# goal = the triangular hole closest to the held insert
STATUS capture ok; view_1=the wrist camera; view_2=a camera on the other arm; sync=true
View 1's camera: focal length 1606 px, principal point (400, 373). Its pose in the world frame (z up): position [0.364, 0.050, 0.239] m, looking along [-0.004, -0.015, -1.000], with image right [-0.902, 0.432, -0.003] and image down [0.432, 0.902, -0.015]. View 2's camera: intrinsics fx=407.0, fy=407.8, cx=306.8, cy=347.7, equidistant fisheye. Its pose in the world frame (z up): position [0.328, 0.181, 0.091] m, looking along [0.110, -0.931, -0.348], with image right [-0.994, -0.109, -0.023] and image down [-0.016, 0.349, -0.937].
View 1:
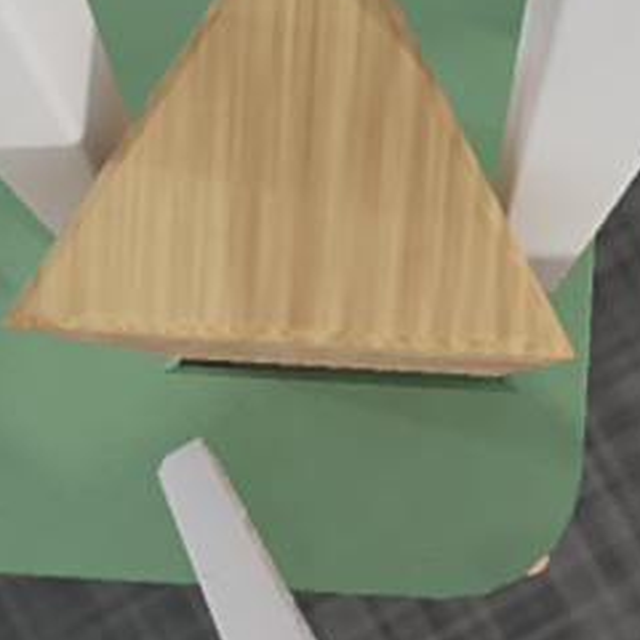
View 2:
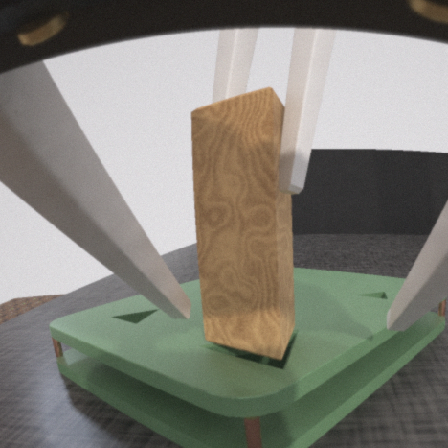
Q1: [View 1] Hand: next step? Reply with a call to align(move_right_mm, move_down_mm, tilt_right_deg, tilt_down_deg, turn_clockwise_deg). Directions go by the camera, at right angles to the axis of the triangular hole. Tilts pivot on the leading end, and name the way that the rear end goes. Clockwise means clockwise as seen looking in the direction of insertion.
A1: align(0.0, 0.4, 0, 0, 0)
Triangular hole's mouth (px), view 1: (345, 279)
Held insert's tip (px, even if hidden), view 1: (345, 275)
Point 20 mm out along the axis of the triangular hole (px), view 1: (339, 266)
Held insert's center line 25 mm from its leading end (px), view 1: (337, 258)
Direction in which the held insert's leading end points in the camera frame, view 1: [0.00, 0.02, 1.00]
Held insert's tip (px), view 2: (260, 342)
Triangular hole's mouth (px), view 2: (260, 346)
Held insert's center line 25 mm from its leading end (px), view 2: (256, 280)
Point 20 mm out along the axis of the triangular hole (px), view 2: (257, 297)
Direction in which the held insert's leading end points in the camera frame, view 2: [0.02, 0.94, 0.35]
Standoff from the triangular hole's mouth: 1.5 mm
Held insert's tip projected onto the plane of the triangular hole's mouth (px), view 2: (260, 346)
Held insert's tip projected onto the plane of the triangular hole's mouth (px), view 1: (345, 276)
